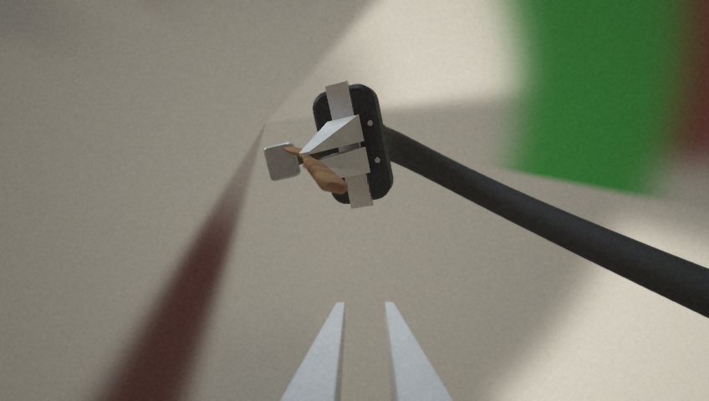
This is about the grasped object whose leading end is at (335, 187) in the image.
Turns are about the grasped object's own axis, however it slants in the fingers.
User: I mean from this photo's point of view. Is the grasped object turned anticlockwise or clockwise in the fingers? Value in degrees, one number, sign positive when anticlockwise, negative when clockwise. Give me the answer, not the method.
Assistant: -26.3

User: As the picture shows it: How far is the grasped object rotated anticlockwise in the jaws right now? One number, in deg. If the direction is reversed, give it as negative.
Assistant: -26.3

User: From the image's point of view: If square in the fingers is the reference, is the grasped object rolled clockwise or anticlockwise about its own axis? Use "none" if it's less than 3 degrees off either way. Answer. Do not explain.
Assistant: clockwise
